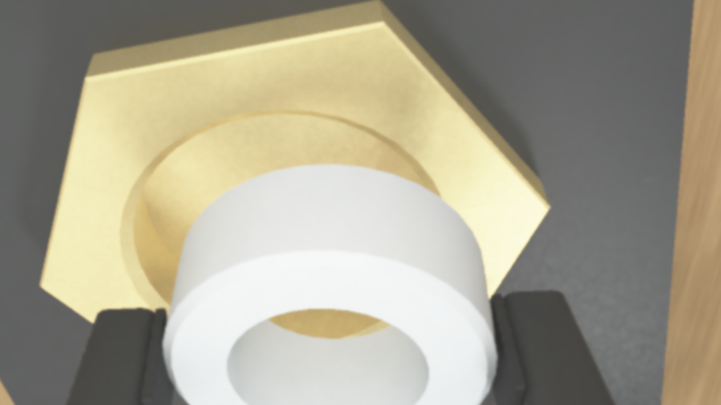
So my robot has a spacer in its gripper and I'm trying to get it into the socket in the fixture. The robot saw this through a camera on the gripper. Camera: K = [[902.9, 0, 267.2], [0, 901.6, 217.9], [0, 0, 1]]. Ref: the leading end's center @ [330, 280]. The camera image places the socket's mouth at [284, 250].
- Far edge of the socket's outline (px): [288, 354]
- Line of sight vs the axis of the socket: 40.7°
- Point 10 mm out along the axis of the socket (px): [283, 299]
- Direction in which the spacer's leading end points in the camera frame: [0.08, -0.69, 0.72]
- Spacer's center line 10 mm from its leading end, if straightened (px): [333, 337]
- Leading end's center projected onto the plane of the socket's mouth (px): [327, 222]
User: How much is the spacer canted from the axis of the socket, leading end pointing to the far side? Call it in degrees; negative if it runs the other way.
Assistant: -4.6
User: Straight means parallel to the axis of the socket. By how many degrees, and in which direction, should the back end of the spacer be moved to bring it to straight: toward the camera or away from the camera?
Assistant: 4.6°, toward the camera
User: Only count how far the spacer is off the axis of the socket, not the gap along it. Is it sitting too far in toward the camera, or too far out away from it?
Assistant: Too far in toward the camera
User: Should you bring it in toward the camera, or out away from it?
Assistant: Out away from it
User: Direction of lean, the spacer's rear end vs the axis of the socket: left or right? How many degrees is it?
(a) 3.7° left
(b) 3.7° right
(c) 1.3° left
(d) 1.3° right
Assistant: a
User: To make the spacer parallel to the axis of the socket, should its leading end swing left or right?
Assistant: Left
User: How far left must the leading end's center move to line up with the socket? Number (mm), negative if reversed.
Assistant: 6
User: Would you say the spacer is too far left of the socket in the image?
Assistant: No
